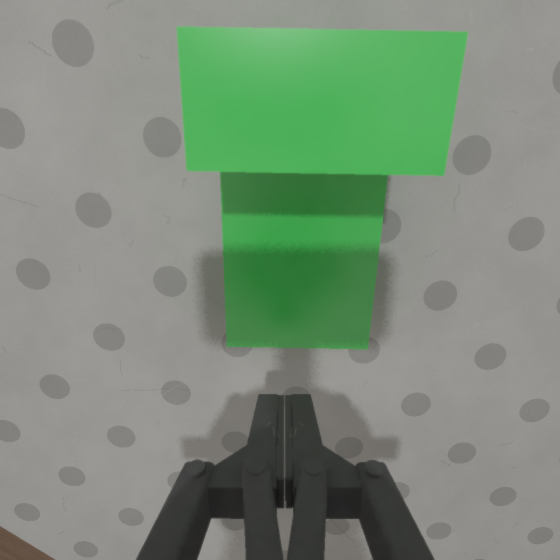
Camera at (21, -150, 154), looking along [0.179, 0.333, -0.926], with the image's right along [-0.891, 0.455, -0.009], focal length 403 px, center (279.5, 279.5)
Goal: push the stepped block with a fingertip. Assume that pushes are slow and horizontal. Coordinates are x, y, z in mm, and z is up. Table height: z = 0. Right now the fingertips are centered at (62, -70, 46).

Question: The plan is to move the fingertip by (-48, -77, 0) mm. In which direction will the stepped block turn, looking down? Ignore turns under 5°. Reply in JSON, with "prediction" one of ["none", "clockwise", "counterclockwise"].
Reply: {"prediction": "none"}
